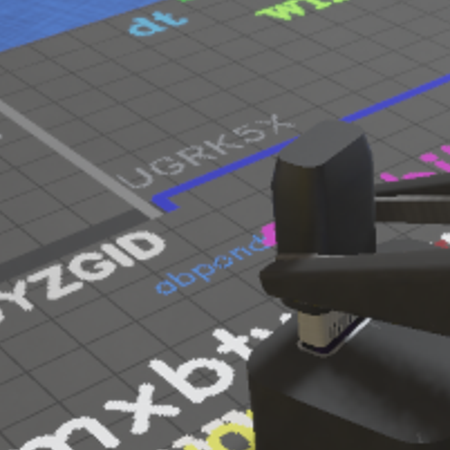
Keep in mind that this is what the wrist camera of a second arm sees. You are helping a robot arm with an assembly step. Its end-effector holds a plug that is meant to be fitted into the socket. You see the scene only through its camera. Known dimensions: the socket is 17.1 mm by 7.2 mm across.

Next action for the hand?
Move the plug 0.6 mm right. Then guide it straight in.
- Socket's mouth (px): (335, 329)
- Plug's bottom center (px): (332, 324)
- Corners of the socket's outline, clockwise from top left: (298, 345), (343, 305), (371, 314), (326, 356)
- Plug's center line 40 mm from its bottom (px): (322, 161)
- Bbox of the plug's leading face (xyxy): [296, 301, 366, 349]
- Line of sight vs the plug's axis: 54°
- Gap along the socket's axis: 1.1 mm
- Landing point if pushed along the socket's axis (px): (332, 328)
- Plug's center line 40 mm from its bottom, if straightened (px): (322, 161)
